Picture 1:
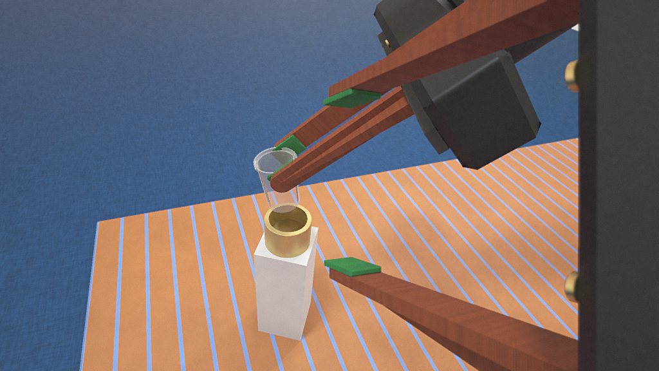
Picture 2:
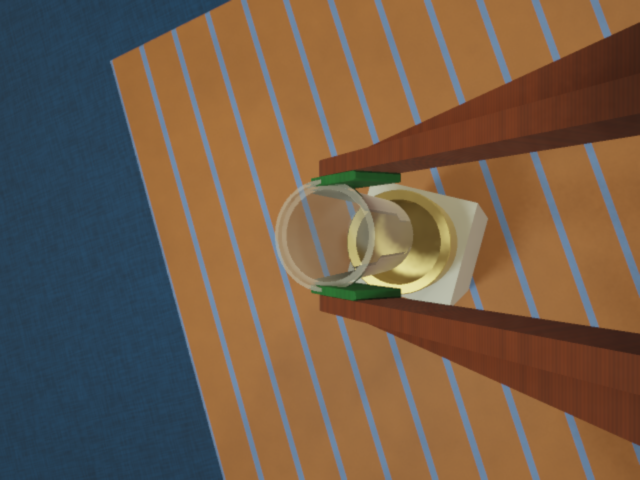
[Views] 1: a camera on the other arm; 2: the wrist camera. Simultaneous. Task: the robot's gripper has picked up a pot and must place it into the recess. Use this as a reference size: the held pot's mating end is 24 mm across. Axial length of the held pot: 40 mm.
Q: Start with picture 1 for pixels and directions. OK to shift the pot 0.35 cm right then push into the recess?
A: No. Swing the pot's rear end 9° right, pivoting on its tip. Then make that move, and push it straight in.
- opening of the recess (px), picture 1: [288, 218]
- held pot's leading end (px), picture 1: [284, 201]
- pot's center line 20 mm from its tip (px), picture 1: [279, 181]
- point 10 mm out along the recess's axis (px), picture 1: [288, 208]
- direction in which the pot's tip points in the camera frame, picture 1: [0.07, 0.76, 0.65]
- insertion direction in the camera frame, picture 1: [-0.09, 0.78, 0.62]
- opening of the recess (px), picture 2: [397, 242]
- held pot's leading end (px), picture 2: [378, 235]
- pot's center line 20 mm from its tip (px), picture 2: [352, 235]
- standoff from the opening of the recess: 1.55 cm
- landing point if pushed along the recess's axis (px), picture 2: [387, 236]
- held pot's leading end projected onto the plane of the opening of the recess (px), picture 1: [283, 216]
